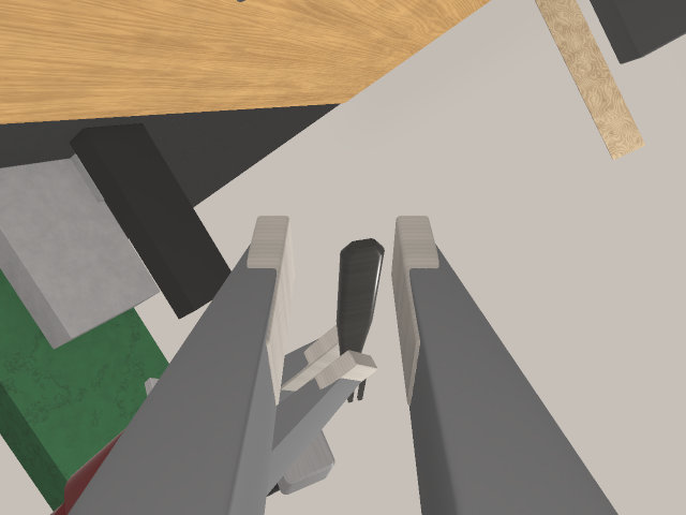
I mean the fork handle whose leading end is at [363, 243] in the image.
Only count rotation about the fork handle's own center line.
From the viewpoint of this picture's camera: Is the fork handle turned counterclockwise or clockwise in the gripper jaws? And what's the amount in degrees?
clockwise, 11°
